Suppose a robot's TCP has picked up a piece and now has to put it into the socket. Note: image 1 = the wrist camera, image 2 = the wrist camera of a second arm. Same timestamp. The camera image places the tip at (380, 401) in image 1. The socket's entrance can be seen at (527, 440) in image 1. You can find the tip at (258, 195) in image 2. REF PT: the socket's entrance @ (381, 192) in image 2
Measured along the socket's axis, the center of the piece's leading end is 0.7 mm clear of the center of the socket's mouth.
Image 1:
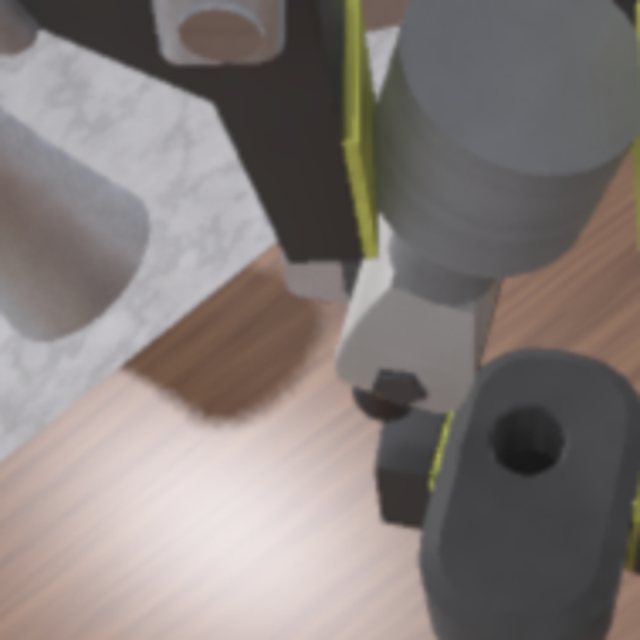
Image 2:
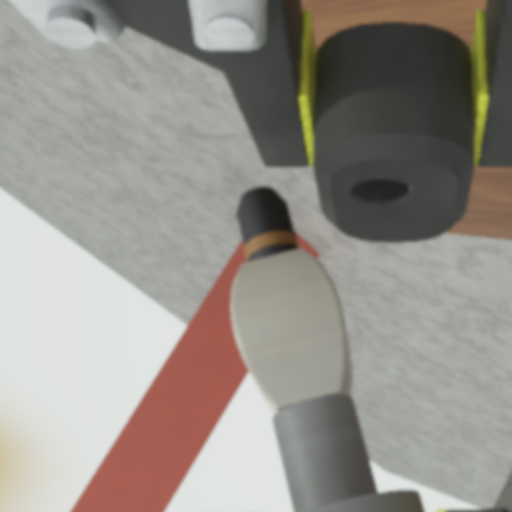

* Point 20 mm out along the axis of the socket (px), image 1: (526, 341)
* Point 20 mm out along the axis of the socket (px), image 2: (380, 354)
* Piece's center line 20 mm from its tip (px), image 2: (297, 349)
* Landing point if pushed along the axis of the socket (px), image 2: (258, 190)
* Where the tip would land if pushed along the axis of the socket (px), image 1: (381, 404)

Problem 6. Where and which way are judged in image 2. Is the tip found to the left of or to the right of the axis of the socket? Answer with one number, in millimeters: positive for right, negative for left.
-14.6

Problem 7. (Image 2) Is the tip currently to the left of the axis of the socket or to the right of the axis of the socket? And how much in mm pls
14.6 mm left

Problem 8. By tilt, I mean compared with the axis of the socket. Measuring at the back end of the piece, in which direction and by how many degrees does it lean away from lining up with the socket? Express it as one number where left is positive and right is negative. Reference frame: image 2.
-15°

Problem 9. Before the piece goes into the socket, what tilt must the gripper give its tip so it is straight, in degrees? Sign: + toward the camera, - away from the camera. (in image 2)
+6°

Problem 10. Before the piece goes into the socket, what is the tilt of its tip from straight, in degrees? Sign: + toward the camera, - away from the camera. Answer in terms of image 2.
-6°

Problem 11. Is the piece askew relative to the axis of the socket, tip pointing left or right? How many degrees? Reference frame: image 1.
16° left

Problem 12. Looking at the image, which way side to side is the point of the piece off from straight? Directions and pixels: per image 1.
Left

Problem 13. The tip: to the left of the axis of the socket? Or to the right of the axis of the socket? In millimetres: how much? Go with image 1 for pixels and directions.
13.5 mm left

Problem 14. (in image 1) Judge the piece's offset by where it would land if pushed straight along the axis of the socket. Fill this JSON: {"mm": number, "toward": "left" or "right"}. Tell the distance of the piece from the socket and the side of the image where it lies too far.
{"mm": 13.5, "toward": "left"}
